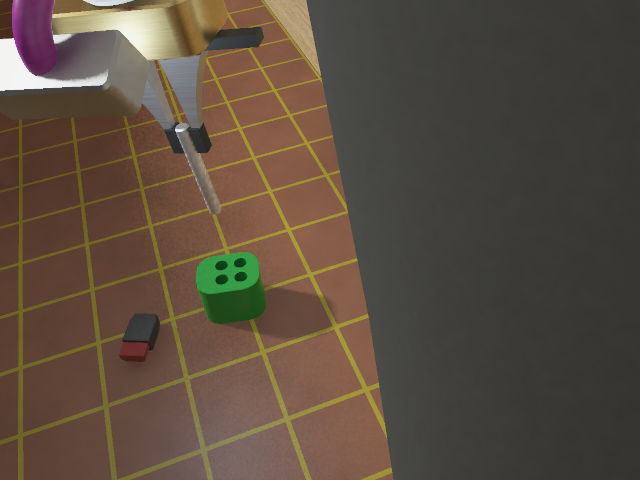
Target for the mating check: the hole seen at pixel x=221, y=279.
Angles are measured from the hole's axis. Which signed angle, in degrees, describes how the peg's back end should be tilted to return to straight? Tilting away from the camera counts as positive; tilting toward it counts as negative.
-3°
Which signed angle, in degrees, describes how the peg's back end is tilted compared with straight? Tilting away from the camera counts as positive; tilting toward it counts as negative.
+3°
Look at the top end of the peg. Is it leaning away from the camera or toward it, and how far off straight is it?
Away from the camera, 3 degrees
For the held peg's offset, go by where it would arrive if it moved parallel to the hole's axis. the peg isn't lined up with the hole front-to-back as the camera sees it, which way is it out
back, away from the camera
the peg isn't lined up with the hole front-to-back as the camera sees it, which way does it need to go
forward, toward the camera
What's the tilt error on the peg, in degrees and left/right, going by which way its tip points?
6° right
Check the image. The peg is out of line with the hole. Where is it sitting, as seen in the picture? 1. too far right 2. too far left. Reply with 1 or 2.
1
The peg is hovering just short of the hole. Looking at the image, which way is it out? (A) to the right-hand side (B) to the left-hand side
A
